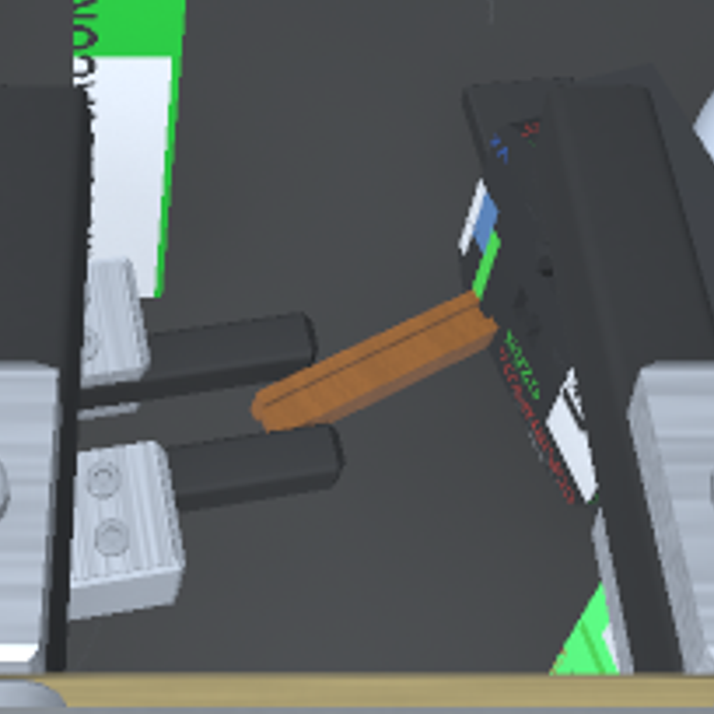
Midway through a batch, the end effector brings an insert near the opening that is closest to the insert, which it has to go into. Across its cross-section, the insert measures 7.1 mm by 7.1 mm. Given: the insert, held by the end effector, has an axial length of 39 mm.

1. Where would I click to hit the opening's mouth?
(526, 317)

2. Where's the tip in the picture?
(480, 318)

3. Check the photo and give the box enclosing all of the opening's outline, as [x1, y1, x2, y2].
[512, 287, 541, 347]

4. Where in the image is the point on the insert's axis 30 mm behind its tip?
(317, 396)

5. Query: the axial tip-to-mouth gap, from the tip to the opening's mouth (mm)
6.3 mm

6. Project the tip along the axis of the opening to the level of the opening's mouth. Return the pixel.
(516, 308)

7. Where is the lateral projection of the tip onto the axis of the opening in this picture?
(490, 327)

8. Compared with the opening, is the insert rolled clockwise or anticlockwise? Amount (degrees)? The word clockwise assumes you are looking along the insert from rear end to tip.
Can't tell exactly from this view: probably between 19° clockwise and 16° anticlockwise. I'd look again from closer, or from another side.

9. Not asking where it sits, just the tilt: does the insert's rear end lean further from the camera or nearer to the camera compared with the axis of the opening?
nearer

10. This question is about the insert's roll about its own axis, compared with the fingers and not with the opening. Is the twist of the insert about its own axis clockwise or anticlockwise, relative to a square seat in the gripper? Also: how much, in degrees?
Can't tell exactly from this view: probably between 8° clockwise and 28° anticlockwise. A closer look or another angle would help.

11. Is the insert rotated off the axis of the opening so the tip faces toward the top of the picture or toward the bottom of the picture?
up

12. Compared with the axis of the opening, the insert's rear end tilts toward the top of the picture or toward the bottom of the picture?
down

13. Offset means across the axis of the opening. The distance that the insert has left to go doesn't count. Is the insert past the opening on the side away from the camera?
Yes

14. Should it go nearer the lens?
Yes

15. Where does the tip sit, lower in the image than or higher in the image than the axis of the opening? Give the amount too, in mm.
higher, 1.8 mm
